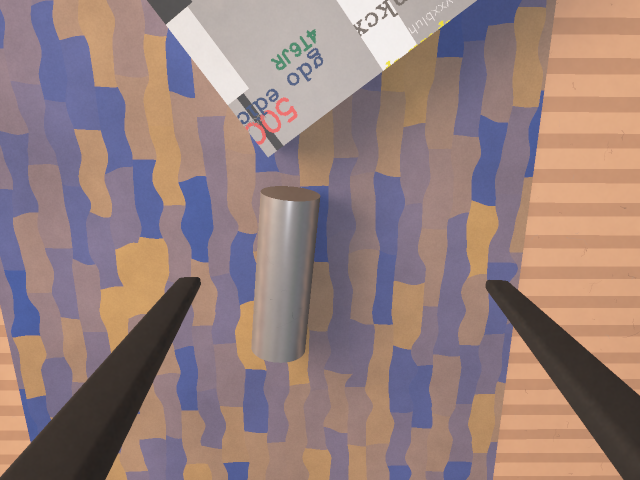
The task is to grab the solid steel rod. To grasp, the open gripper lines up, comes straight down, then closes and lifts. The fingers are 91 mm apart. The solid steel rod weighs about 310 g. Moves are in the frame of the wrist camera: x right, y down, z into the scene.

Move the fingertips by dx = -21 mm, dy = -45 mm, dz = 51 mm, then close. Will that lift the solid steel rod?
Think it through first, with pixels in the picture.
Open fingertips: [178, 164] and [397, 166]
Their height above the table: 17 mm
Way in: clear.
Between the pads: nothing. They close 10 mm to the side of it.
Answer: No

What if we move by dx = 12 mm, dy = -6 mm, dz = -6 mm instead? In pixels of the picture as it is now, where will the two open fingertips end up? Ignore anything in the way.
[234, 262] and [528, 265]

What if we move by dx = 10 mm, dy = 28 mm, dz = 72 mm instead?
[257, 331] and [456, 332]

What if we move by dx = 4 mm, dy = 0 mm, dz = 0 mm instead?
[213, 281] and [498, 284]
